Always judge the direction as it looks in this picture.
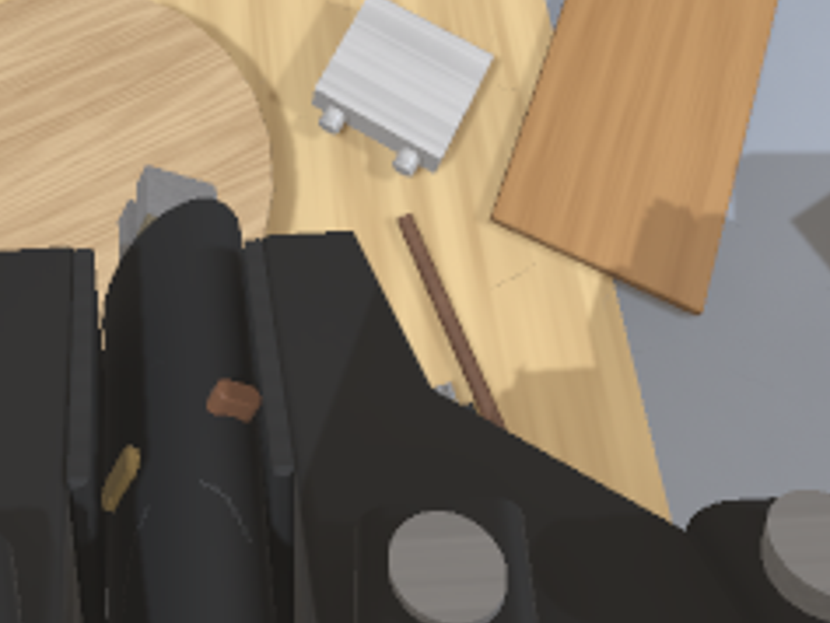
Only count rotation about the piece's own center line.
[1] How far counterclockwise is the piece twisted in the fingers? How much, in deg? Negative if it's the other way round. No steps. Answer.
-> -25

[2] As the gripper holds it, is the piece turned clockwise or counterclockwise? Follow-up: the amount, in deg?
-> 25 degrees clockwise
